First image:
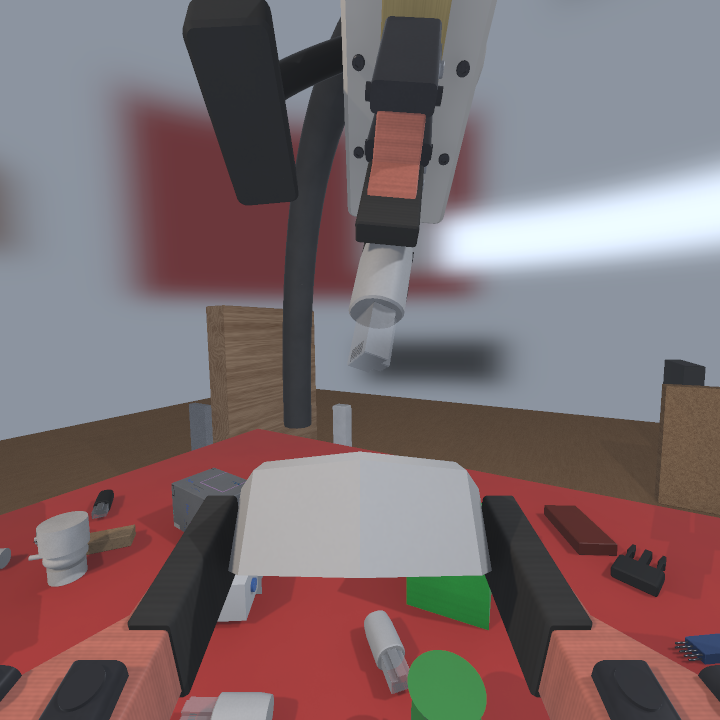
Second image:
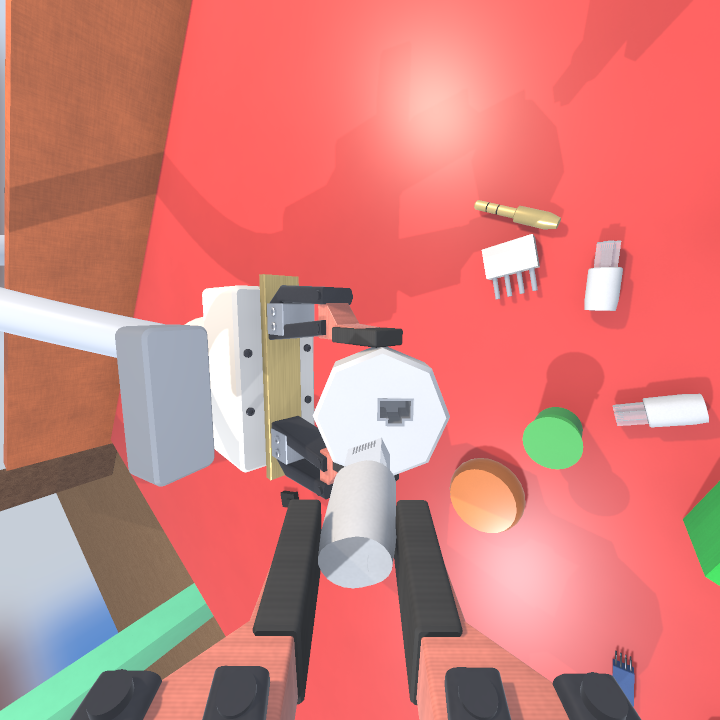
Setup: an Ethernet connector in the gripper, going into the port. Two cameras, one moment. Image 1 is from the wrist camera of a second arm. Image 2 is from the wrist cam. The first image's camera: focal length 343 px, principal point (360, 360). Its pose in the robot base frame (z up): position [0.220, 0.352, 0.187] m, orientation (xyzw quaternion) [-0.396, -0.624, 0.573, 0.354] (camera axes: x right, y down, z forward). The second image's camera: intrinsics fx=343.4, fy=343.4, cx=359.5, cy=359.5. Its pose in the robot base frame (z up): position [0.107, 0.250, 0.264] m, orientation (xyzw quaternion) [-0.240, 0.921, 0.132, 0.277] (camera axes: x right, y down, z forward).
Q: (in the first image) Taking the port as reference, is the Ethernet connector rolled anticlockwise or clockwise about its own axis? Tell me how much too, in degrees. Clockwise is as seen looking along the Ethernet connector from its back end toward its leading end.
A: 25° anticlockwise
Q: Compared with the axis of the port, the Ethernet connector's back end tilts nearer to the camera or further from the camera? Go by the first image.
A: nearer
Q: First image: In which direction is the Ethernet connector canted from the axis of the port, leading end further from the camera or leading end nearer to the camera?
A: further
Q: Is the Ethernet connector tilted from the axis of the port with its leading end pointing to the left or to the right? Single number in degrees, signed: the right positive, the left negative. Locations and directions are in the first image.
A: -10
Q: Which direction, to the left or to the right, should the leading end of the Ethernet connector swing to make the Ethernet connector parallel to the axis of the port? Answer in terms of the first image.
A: right
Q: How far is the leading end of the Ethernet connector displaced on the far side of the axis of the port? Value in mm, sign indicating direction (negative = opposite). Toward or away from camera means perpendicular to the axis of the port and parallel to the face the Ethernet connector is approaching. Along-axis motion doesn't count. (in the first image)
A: -11.1
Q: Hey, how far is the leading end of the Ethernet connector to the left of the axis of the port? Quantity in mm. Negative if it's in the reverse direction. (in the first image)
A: -4.9
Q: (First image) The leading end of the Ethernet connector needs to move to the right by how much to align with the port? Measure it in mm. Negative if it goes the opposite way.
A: -4.9
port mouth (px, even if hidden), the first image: (346, 484)
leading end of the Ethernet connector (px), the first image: (366, 363)
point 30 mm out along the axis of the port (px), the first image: (348, 376)
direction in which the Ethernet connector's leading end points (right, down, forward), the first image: [-0.18, 0.90, -0.40]
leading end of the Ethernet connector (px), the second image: (369, 451)
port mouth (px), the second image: (395, 409)
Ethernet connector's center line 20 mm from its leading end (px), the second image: (363, 495)
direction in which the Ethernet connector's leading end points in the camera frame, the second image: [0.10, -0.32, 0.94]
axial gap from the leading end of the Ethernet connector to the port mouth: 28.3 mm
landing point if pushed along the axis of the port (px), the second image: (367, 421)
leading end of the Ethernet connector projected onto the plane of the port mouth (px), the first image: (367, 475)
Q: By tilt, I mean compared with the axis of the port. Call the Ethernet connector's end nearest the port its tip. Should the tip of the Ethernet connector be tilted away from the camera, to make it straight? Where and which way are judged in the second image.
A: Yes
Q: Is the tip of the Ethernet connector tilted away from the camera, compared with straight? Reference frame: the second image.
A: No
